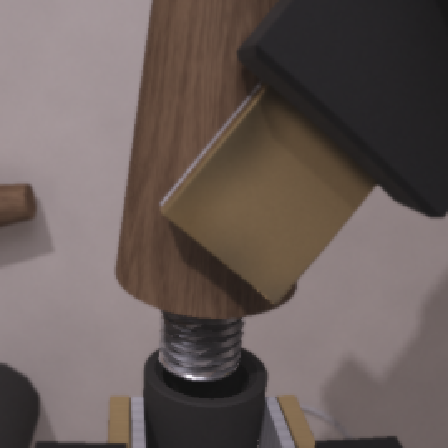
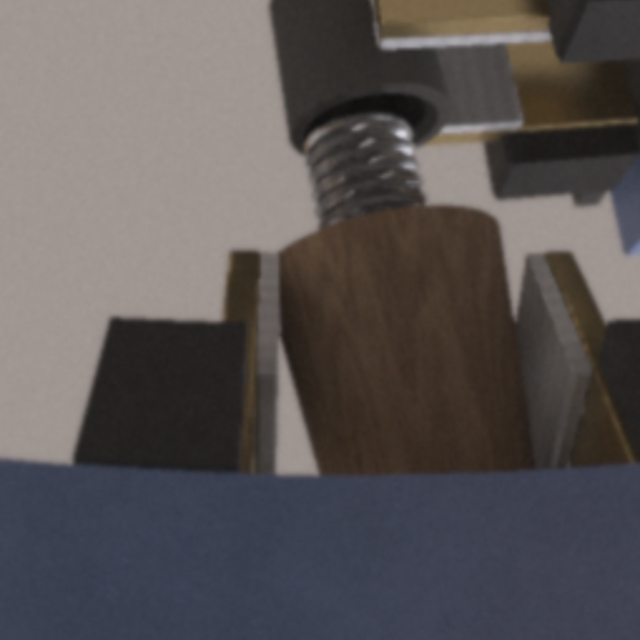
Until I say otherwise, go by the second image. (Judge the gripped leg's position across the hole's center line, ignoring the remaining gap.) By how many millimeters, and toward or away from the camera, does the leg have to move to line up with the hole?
0.8 mm toward the camera.
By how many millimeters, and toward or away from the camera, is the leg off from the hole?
0.8 mm away from the camera.
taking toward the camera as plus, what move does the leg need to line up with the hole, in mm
+0.8 mm
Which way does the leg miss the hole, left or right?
left
